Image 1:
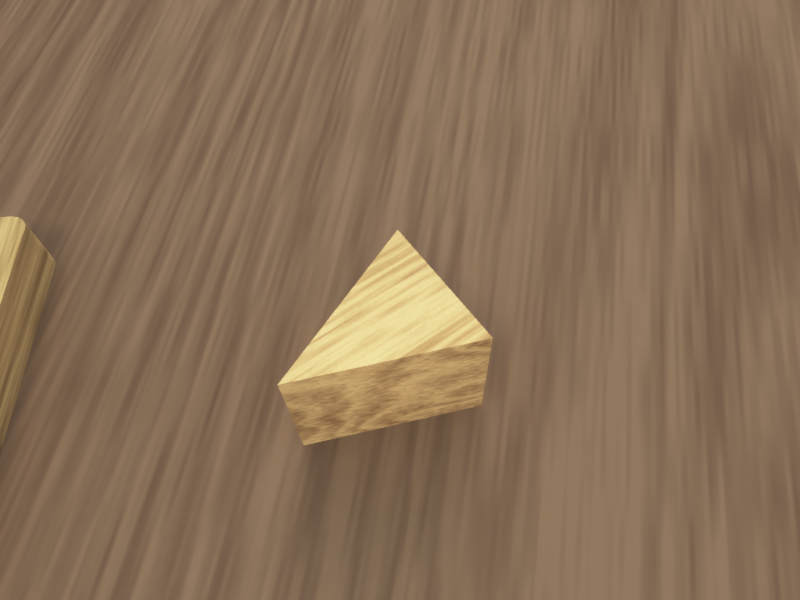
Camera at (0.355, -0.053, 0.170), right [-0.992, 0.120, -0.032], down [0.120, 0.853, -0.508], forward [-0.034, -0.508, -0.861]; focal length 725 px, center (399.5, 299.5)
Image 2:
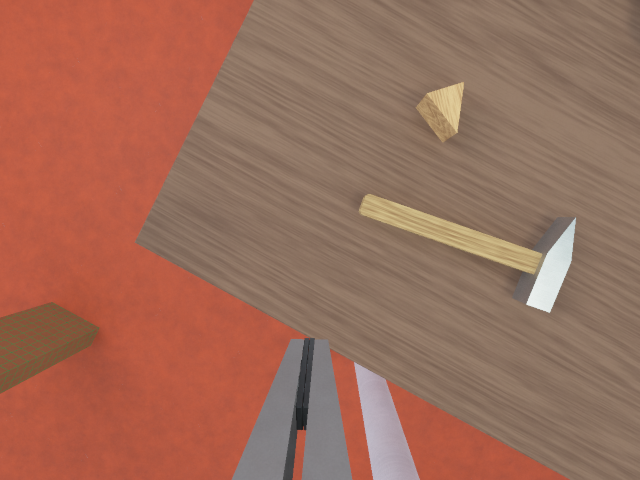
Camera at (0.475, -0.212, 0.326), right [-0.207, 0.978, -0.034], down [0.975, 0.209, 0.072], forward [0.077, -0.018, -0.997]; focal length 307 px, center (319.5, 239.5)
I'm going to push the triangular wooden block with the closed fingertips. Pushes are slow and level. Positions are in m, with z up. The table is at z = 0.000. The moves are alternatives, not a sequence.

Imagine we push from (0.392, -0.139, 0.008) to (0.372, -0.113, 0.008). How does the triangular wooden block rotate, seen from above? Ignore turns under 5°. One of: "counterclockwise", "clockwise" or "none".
counterclockwise

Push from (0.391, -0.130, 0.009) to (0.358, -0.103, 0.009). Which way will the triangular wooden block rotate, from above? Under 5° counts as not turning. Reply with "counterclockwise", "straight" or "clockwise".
counterclockwise

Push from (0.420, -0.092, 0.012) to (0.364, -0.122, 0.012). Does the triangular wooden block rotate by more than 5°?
No

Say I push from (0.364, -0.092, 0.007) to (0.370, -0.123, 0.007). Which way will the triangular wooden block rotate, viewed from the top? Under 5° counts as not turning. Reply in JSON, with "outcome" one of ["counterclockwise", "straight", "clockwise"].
{"outcome": "clockwise"}

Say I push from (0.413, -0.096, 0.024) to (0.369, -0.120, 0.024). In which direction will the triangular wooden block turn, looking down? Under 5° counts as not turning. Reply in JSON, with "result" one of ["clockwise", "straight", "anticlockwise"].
{"result": "straight"}
